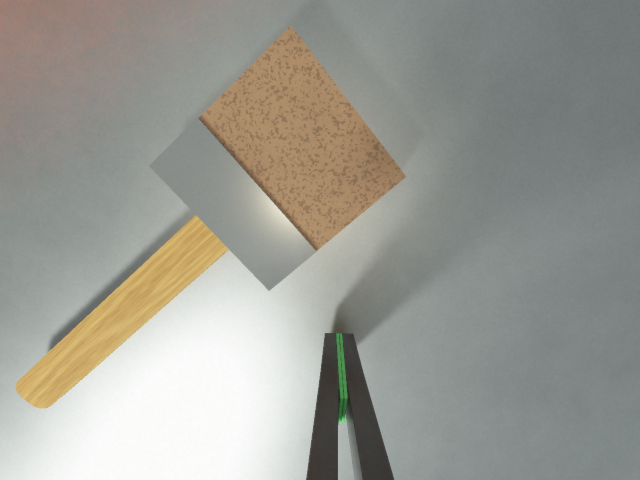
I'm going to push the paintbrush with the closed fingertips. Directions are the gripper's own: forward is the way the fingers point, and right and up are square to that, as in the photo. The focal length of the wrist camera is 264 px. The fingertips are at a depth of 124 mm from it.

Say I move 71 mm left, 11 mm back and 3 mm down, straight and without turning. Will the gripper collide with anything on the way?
No
